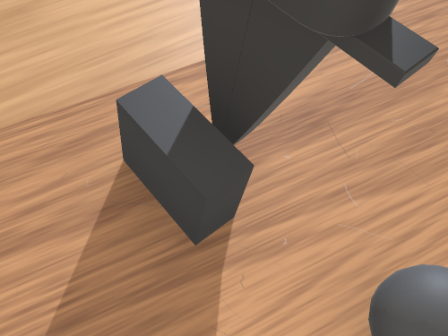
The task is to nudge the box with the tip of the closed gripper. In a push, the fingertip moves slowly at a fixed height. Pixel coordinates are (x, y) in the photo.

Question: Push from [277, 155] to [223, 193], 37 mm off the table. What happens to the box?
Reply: It slides, and turns clockwise by about 25° (seen from above).

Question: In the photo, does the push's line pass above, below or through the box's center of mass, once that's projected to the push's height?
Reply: Below it

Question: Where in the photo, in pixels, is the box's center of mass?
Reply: [179, 162]

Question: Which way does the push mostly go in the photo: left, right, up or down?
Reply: left
